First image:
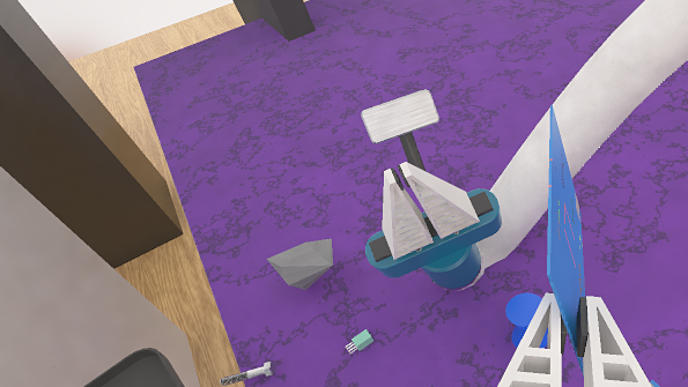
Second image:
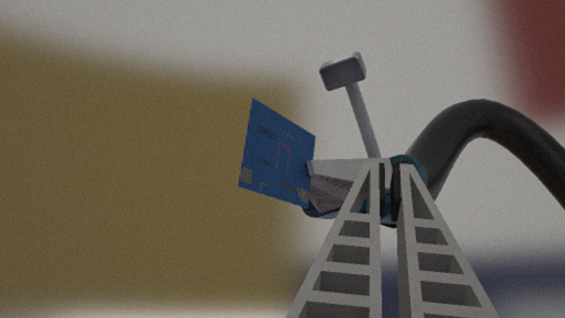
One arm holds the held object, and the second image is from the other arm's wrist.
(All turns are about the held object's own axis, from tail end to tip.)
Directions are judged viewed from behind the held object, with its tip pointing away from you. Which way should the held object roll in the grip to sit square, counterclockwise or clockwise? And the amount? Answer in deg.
18° clockwise

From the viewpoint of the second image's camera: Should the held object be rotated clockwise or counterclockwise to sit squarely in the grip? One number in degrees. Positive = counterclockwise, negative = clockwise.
18
